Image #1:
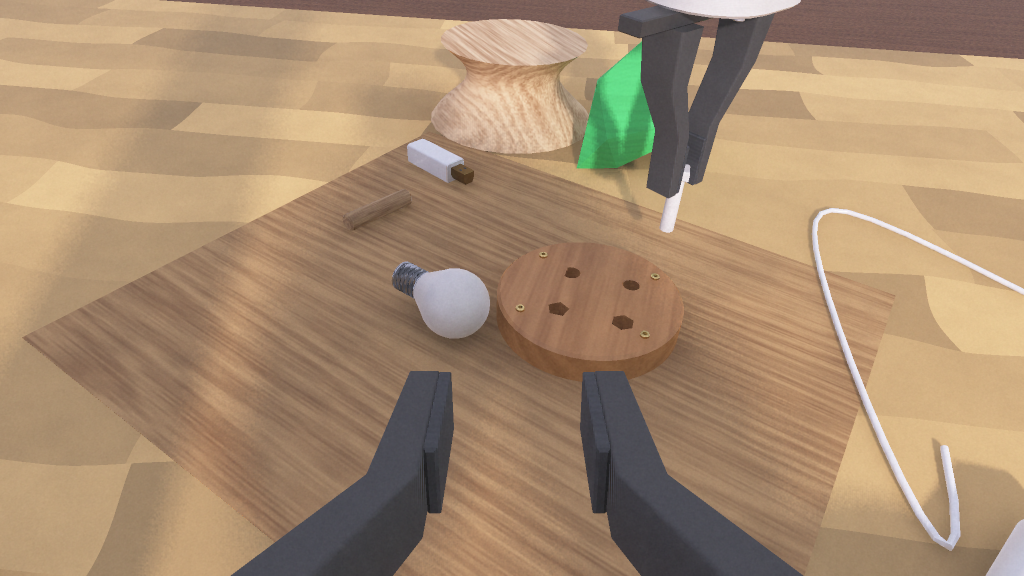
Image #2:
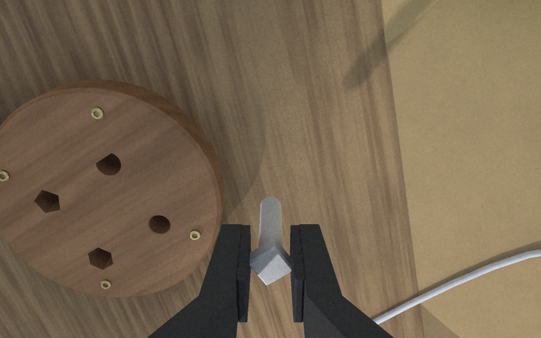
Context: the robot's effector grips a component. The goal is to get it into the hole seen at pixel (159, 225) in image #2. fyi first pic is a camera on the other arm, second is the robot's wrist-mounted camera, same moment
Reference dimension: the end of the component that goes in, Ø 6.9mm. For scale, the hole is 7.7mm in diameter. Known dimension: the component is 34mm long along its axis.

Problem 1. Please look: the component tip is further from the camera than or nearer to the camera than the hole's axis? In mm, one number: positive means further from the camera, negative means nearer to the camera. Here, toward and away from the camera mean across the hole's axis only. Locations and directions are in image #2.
-22
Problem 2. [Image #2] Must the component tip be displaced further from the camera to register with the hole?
yes
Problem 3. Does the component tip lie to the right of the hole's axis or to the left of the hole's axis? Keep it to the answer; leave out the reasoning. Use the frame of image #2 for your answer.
right
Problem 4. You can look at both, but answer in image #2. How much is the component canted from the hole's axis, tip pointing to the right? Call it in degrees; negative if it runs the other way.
0
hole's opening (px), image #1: x=631, y=284
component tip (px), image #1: x=666, y=229
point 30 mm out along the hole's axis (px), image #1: x=642, y=229
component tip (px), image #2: x=270, y=205
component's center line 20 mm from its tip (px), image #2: x=270, y=238
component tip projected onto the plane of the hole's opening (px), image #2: x=270, y=195
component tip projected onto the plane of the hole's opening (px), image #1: x=663, y=241
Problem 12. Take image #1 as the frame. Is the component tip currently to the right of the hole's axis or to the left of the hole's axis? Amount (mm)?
11 mm right
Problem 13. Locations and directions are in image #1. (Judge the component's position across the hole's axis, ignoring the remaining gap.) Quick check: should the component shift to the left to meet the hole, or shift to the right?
It should shift to the left.
